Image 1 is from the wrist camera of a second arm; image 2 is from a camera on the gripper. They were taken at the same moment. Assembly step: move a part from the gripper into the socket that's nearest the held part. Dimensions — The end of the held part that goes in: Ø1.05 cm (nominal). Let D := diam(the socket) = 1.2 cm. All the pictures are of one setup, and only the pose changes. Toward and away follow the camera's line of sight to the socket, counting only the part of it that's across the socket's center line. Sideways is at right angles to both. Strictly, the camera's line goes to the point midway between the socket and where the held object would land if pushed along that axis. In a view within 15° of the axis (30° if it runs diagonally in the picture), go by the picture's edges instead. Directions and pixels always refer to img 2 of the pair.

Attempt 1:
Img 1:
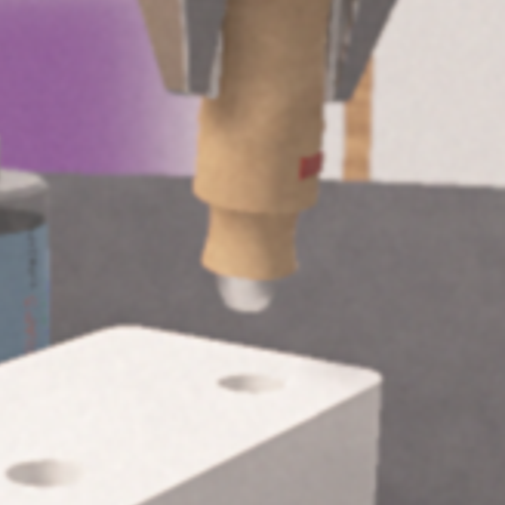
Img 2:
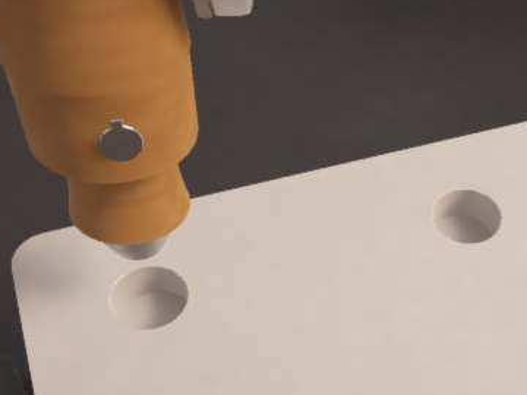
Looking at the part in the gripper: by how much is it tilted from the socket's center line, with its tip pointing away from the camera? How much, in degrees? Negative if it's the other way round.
-7
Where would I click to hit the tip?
[138, 242]

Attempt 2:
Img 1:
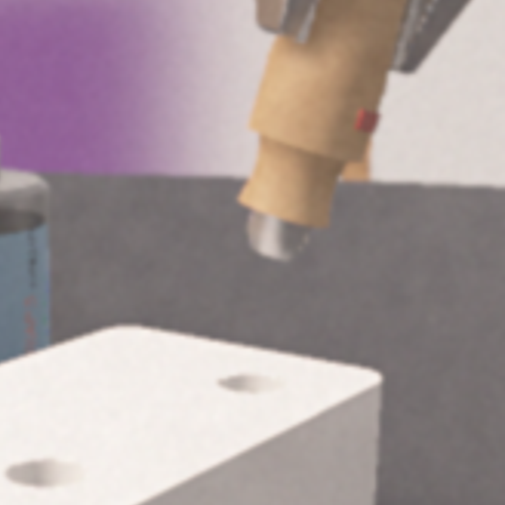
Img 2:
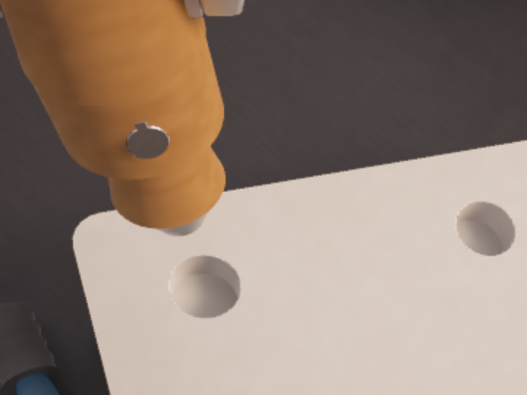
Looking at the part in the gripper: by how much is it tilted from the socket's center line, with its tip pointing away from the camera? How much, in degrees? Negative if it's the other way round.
-10
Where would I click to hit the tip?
[180, 217]

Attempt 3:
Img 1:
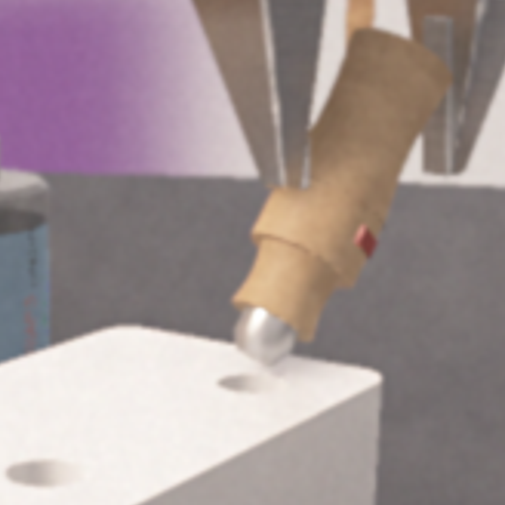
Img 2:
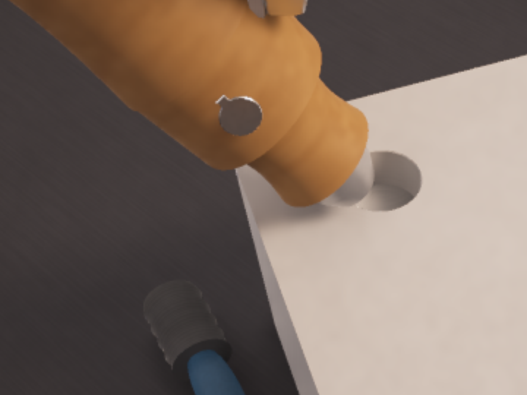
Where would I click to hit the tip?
[354, 185]

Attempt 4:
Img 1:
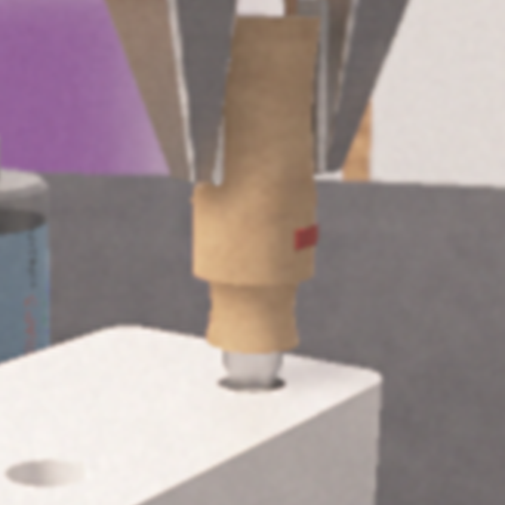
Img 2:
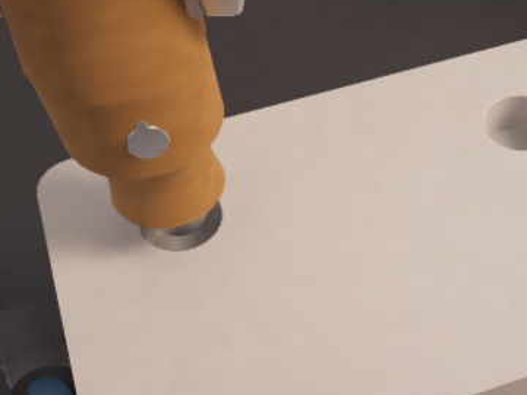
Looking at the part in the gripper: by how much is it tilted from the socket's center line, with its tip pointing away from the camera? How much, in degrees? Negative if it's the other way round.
0
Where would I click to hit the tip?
[180, 217]

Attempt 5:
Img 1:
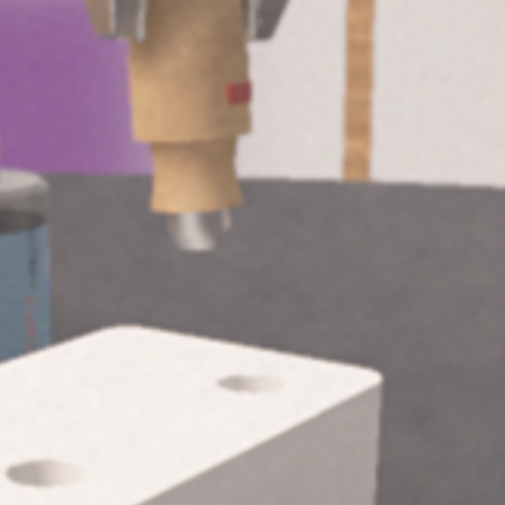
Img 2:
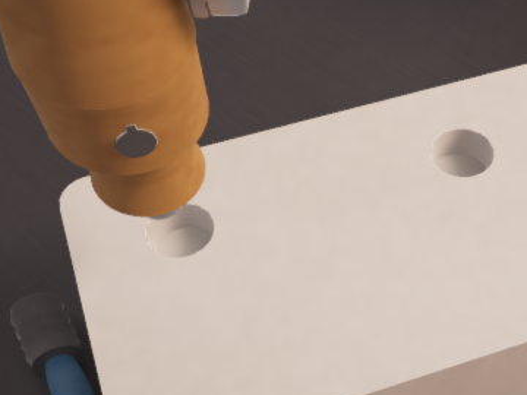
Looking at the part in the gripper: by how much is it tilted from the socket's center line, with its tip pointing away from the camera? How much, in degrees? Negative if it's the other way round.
4
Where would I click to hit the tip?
[159, 200]
